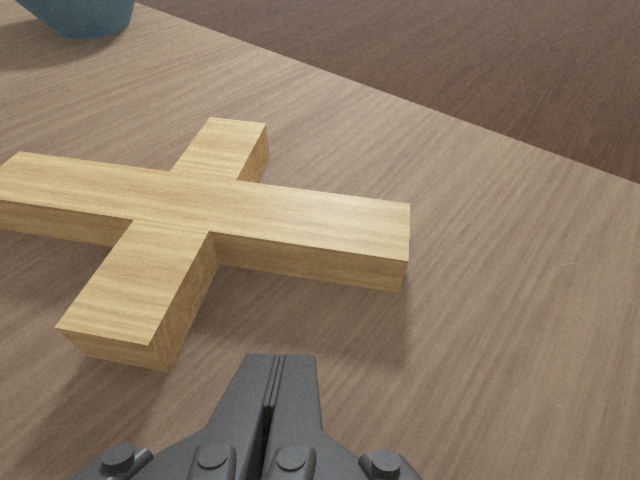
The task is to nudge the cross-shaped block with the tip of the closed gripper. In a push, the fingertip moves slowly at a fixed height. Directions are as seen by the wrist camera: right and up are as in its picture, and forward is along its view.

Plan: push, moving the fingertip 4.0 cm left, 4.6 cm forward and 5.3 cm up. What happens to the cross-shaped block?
It slides along with almost no turn.

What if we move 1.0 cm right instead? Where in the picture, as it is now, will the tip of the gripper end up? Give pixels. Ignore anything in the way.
(316, 387)
